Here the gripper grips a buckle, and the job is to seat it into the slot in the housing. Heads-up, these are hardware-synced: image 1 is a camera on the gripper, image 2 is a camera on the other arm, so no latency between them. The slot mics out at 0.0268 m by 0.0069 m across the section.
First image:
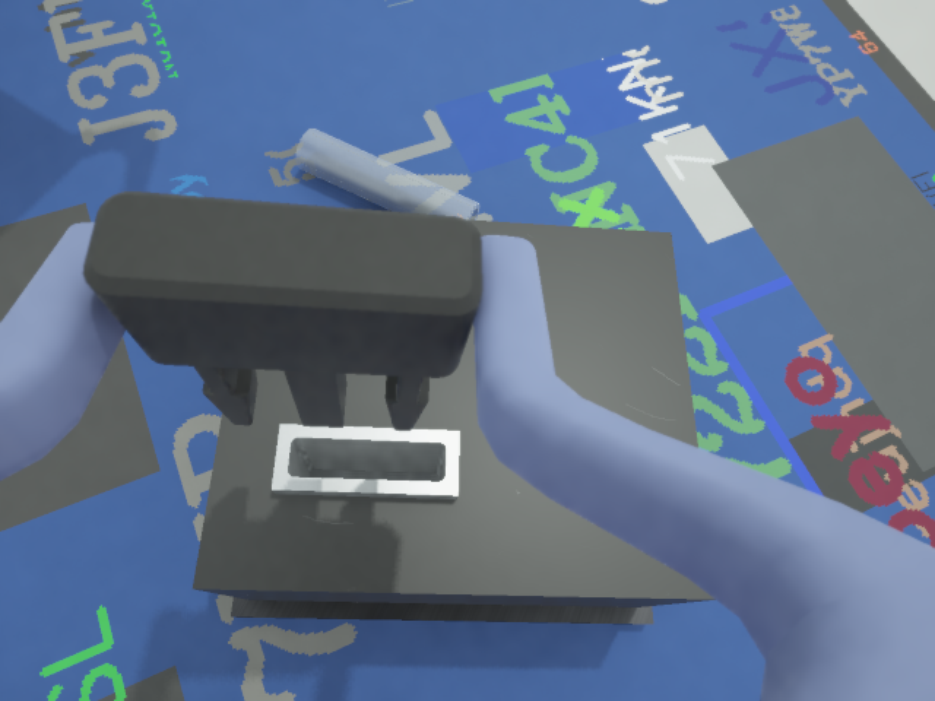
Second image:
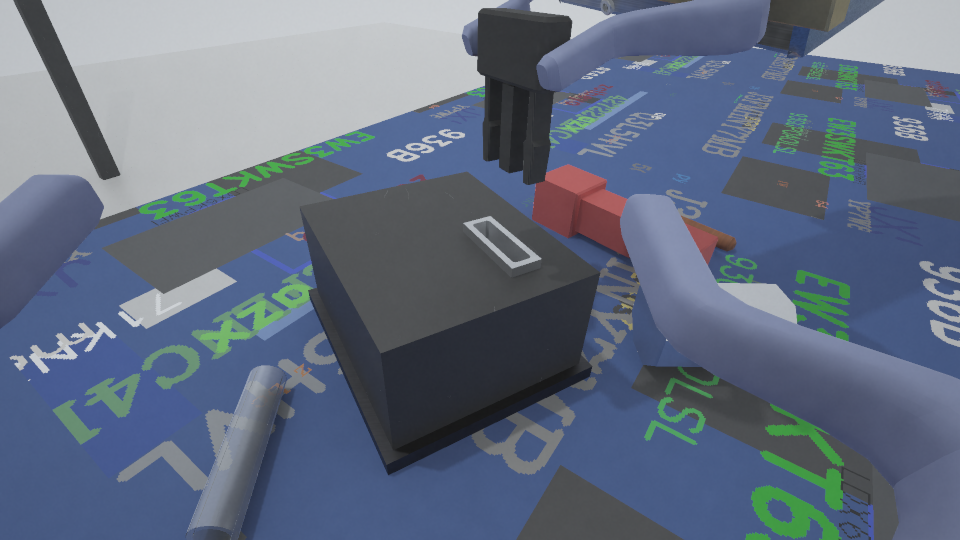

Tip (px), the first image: (325, 405)
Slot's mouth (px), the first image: (368, 459)
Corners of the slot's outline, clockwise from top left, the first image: (291, 436), (446, 442), (445, 482), (286, 476)
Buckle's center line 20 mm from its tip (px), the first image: (313, 348)
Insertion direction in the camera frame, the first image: [-0.09, 0.39, 0.92]
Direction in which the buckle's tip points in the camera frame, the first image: [-0.13, 0.38, 0.92]
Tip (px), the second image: (512, 169)
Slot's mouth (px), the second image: (500, 240)
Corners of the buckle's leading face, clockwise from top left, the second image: (482, 159), (499, 156), (545, 181), (527, 185)
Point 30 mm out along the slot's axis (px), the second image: (506, 155)
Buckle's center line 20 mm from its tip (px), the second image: (516, 99)
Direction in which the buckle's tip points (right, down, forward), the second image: [-0.02, 0.84, 0.55]
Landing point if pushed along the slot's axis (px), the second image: (506, 246)
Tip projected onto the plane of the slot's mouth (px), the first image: (343, 455)
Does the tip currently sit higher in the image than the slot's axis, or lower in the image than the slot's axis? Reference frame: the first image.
Higher
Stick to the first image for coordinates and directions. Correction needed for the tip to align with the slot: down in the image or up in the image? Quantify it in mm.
0.6 mm down
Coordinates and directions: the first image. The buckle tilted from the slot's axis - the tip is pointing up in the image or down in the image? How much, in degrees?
1° up
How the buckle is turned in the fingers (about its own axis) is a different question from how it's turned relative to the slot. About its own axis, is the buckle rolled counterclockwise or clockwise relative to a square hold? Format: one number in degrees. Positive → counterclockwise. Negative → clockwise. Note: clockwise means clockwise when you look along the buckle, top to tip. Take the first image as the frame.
0
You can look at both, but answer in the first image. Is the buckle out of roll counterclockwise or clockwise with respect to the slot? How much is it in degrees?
1° counterclockwise
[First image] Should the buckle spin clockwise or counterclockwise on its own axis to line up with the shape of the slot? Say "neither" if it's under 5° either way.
neither
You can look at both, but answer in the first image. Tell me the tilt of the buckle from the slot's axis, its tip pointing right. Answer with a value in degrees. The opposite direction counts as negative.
-3
